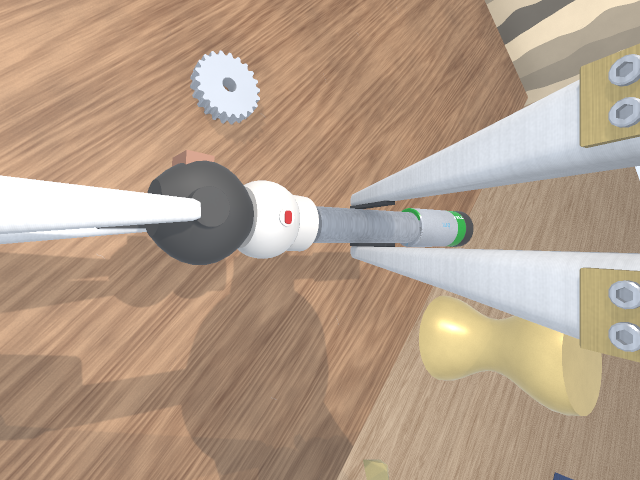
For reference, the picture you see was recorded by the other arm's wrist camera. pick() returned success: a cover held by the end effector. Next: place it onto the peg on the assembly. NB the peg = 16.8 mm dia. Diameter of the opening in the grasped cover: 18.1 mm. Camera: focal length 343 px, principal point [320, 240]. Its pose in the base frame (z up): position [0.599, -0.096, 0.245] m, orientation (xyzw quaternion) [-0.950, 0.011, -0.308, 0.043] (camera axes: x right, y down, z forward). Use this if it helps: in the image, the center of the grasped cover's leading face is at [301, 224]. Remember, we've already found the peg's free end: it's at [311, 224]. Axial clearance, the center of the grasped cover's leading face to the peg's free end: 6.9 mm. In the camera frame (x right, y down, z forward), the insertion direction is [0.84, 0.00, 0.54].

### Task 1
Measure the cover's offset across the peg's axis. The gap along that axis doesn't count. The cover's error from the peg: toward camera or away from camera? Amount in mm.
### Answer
Toward camera, 3 mm.
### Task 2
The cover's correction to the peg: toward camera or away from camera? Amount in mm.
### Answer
Away from camera, 3 mm.
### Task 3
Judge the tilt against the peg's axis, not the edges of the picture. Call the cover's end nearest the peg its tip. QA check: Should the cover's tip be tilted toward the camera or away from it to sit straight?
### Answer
The tip should be tilted 9° toward the camera.
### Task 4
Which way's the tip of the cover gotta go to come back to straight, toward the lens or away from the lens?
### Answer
Toward
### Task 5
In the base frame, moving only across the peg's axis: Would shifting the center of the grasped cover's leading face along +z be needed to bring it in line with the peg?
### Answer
No
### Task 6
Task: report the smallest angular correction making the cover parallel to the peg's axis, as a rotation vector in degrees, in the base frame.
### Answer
[0, -9, 2]
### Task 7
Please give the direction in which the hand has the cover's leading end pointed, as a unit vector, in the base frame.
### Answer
[0.99, -0.04, -0.10]
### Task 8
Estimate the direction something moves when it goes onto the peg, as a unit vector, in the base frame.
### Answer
[1.00, 0.00, 0.06]
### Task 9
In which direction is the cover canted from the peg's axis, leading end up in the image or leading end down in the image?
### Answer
Down
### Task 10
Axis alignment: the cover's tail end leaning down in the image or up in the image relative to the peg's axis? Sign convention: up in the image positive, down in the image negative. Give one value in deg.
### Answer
+4
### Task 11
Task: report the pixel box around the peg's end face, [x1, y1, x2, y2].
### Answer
[302, 206, 321, 242]
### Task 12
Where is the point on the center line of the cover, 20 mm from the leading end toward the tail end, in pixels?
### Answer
[261, 219]
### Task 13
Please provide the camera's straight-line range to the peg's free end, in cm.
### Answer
15.5 cm
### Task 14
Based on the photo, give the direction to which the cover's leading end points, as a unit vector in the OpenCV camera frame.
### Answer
[0.75, 0.06, 0.66]
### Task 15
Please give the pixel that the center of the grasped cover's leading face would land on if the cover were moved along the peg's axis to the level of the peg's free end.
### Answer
[314, 224]
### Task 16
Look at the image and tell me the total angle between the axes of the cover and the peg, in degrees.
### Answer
10
